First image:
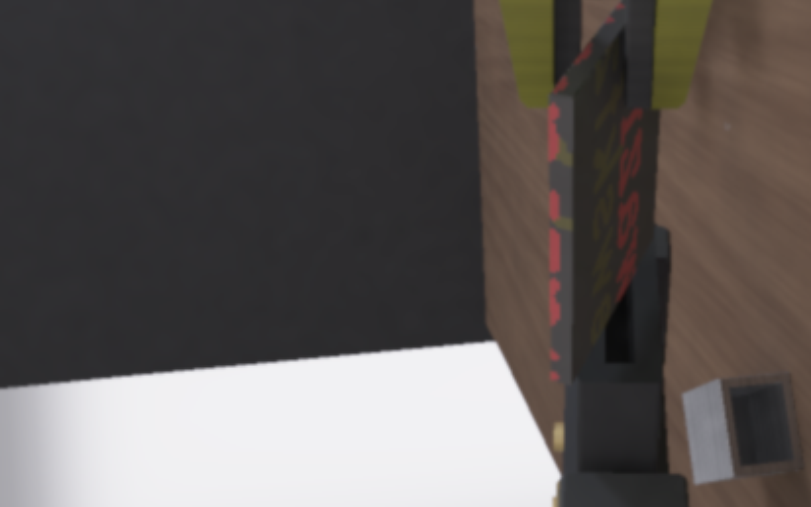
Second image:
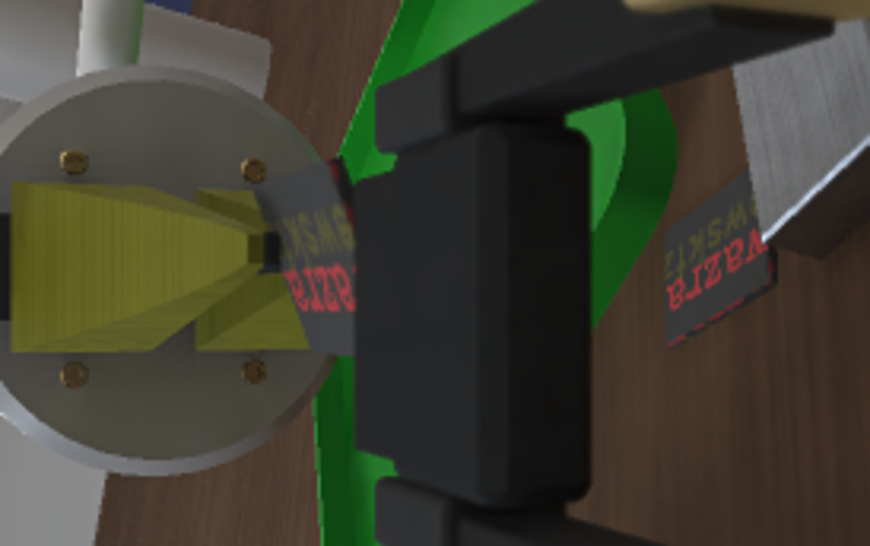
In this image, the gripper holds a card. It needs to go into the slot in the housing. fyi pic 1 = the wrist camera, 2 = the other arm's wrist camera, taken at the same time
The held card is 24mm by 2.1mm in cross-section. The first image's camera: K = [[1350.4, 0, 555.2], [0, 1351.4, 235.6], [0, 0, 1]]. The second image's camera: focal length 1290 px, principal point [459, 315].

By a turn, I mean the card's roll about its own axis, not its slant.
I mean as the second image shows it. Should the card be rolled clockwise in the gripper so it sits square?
yes
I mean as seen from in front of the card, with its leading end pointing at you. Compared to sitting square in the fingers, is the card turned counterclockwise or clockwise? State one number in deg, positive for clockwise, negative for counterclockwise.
-21
